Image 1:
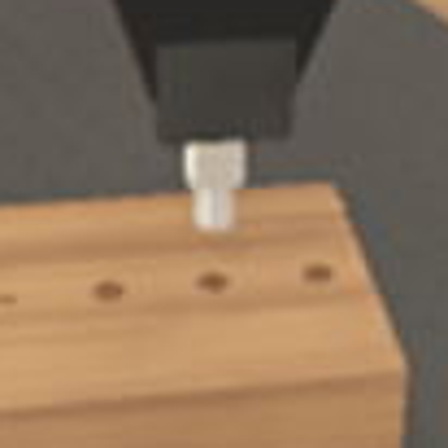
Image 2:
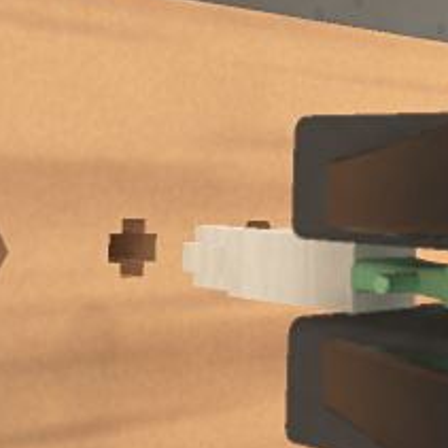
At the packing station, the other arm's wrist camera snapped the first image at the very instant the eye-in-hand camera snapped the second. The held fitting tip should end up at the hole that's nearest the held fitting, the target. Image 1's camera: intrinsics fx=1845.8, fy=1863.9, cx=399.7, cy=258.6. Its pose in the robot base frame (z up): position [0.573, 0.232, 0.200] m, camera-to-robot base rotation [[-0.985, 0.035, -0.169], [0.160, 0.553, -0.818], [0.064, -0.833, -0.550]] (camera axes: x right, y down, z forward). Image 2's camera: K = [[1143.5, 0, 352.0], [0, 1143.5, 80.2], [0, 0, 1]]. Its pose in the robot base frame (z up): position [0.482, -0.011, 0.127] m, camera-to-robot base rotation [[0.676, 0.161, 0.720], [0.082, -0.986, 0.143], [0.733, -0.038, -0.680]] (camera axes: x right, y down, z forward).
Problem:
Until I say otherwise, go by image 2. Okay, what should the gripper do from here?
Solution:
It's lined up and straight, so guide it straight in.
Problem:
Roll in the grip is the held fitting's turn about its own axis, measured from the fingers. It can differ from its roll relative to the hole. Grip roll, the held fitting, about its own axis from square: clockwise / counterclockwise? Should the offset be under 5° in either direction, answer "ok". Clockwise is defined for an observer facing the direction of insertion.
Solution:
ok
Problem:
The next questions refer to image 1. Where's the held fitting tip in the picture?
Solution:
(214, 222)
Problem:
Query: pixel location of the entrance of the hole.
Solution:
(213, 282)
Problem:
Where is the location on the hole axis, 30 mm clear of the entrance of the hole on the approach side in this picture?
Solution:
(215, 117)
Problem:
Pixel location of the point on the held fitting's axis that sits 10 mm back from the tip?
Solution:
(214, 167)
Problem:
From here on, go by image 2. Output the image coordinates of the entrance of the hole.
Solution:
(132, 248)
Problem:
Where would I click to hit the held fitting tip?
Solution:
(204, 255)
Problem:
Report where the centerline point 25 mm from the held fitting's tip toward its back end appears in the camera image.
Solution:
(408, 276)
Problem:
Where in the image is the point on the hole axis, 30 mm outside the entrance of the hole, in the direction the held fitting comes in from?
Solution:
(351, 270)
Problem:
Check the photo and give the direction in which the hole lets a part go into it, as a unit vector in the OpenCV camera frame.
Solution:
[-0.73, 0.04, 0.68]
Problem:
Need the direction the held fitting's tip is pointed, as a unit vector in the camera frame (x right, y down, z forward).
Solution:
[-0.73, 0.04, 0.68]
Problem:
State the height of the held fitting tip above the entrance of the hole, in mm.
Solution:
11 mm
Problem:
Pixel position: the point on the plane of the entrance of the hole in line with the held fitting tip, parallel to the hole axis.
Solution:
(132, 248)
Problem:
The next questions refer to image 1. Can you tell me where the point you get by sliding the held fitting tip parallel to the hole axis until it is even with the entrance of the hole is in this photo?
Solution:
(213, 282)
